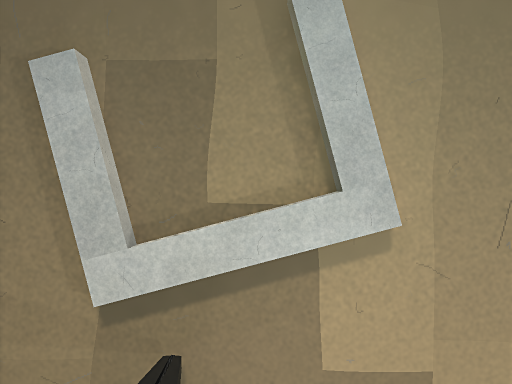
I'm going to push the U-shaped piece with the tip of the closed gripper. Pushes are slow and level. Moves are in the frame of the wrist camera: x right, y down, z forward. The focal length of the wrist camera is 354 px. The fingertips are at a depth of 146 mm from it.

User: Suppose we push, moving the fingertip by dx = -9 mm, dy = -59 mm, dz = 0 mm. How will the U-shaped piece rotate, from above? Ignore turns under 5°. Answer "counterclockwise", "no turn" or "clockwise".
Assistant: clockwise

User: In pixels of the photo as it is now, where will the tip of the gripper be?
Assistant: (150, 216)

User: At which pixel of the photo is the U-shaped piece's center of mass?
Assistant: (223, 174)

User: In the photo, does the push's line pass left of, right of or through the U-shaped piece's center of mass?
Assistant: Left of it

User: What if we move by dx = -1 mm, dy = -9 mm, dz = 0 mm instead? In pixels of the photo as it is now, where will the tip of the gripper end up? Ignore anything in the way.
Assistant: (171, 337)
